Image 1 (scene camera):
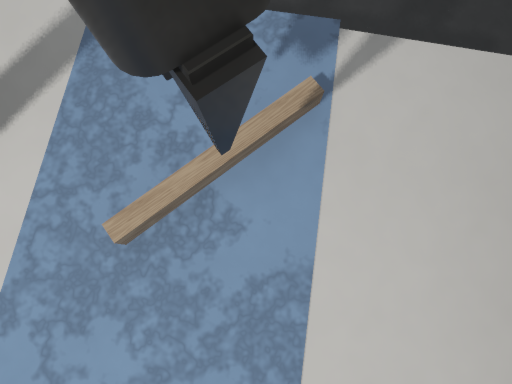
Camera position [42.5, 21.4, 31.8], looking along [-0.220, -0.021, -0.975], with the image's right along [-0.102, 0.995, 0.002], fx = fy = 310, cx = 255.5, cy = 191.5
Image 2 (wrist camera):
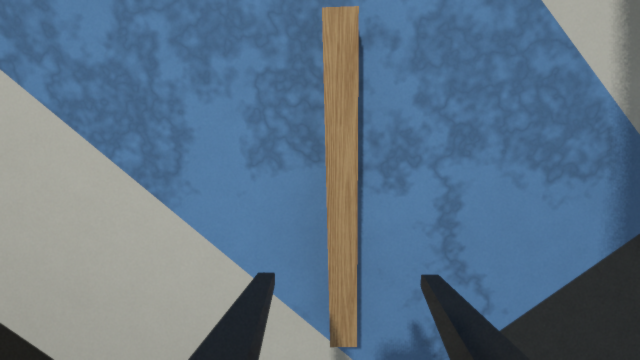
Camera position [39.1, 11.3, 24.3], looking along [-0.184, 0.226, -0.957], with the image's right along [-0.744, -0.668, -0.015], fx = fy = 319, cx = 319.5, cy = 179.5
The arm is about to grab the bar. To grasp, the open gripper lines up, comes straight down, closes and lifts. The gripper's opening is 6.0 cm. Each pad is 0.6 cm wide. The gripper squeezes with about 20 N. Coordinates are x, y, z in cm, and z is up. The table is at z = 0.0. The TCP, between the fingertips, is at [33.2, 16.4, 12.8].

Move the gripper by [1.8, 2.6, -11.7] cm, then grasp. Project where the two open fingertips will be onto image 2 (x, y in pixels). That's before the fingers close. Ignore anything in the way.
[257, 196] and [335, 197]

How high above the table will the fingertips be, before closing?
1.2 cm

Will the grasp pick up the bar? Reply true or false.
false

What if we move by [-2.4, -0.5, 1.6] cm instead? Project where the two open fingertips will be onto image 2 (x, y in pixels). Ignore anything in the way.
[324, 330] and [485, 332]

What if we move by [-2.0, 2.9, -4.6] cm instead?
[281, 282] and [384, 283]

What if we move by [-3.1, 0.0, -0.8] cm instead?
[329, 307] and [462, 308]

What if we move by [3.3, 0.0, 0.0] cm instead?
[209, 228] and [361, 229]
